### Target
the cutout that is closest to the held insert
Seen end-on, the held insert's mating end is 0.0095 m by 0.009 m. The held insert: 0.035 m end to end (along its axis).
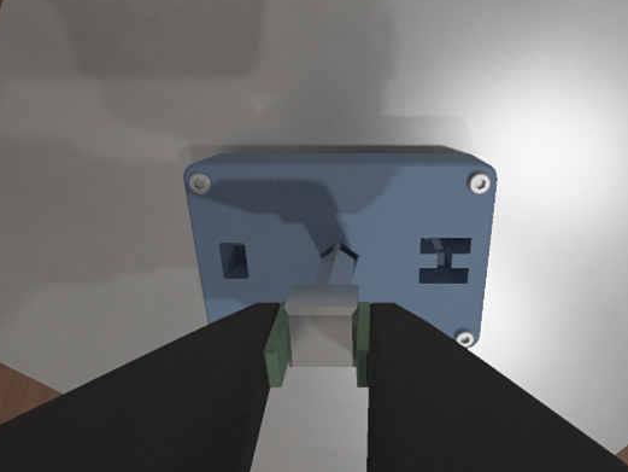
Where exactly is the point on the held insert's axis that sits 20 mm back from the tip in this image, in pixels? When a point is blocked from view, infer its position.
(330, 300)
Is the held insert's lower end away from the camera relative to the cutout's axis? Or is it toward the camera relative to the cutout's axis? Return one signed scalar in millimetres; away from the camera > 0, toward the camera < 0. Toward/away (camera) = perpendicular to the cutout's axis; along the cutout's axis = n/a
-0.6
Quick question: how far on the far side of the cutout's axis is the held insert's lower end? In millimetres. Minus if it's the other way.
-0.6
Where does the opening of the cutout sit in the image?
(339, 261)
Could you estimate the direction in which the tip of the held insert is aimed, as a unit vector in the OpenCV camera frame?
[0.00, -0.32, 0.95]
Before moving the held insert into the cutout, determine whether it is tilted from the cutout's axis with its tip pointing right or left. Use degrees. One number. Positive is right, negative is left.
0
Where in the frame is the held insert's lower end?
(338, 264)
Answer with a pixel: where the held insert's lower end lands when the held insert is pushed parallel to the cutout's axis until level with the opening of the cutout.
(339, 259)
